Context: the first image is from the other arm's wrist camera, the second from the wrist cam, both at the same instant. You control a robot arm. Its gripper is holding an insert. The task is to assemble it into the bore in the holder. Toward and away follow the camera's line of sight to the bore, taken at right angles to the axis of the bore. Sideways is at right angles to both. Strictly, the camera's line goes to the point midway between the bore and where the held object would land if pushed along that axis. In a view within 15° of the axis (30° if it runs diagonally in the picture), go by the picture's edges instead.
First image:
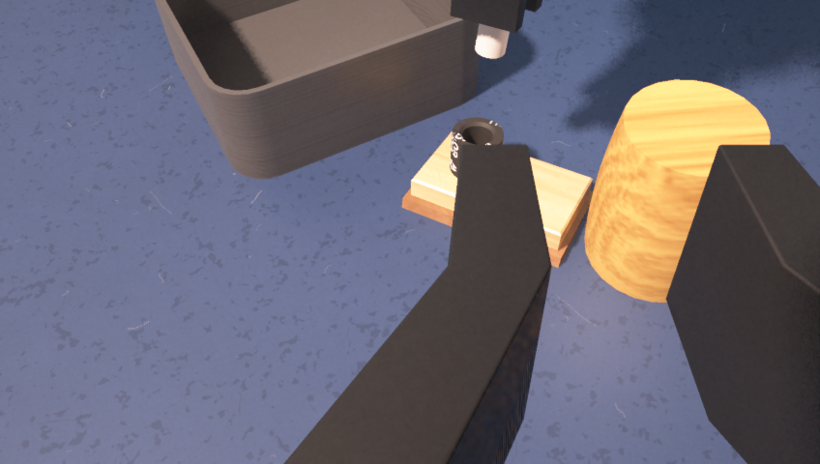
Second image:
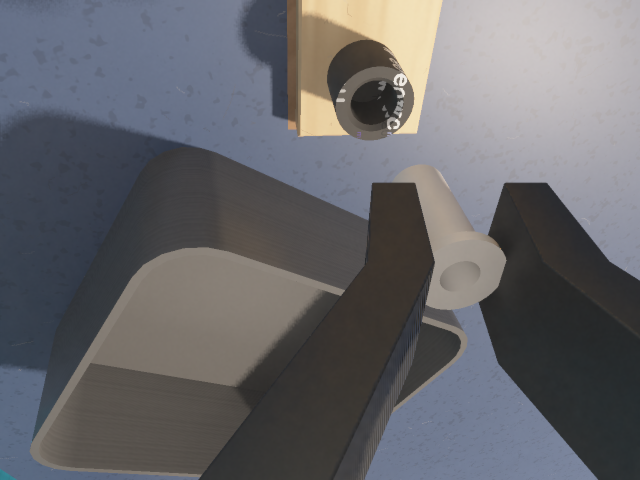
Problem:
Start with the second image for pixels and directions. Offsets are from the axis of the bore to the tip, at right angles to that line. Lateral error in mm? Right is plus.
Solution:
1 mm

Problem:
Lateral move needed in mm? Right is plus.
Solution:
-1 mm

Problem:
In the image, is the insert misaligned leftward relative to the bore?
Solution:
No

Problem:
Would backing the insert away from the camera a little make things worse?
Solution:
No

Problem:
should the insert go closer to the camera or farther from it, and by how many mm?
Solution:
farther from the camera, 1 mm

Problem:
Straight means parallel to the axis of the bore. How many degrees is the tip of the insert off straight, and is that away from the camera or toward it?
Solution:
4°, away from the camera

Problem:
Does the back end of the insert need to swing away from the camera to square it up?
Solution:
Yes

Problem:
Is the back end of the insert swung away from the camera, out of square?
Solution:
No
